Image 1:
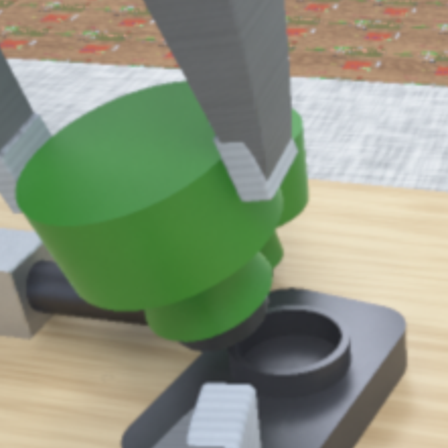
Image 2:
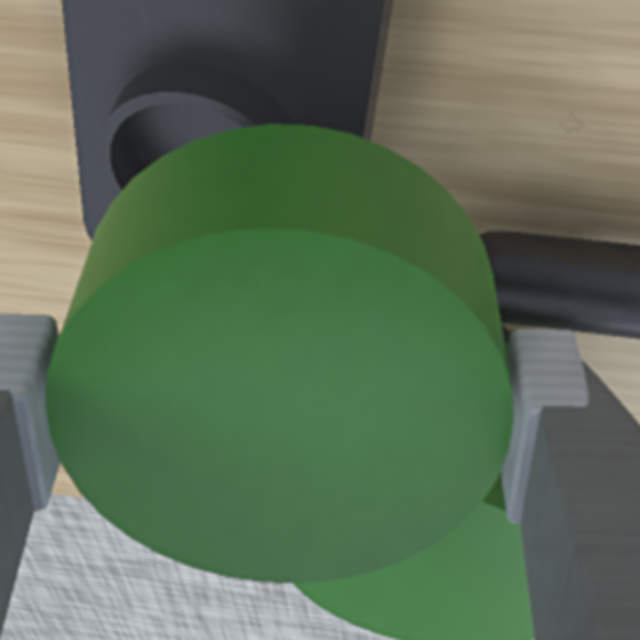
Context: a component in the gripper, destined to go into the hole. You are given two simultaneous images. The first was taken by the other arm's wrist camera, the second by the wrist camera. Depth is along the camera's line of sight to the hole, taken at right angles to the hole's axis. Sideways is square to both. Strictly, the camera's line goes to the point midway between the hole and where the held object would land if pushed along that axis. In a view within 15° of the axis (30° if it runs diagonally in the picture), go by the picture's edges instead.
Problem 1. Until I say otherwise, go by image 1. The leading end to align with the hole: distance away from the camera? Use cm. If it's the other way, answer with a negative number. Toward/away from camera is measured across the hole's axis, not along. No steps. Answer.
-0.8
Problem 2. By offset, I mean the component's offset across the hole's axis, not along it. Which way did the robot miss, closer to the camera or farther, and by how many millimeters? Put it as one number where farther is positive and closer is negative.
+8 mm
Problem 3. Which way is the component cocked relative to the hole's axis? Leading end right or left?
Right
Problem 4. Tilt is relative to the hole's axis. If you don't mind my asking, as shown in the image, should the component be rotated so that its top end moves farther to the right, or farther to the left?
Its top end should move 15° farther to the right.
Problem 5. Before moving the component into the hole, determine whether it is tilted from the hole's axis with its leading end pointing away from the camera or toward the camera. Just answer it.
Away
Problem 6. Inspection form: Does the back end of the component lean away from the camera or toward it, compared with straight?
The back end leans 6° toward the camera.
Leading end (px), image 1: (222, 317)
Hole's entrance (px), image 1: (288, 338)
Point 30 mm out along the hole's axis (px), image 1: (277, 241)
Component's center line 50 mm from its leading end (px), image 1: (140, 166)
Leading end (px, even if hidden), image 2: (298, 204)
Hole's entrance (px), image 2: (195, 177)
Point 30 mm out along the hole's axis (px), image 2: (139, 305)
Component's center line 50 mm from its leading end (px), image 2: (282, 401)
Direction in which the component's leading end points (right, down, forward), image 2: [0.00, -0.61, 0.79]
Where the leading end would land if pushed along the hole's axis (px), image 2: (304, 186)
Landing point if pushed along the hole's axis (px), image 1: (224, 330)
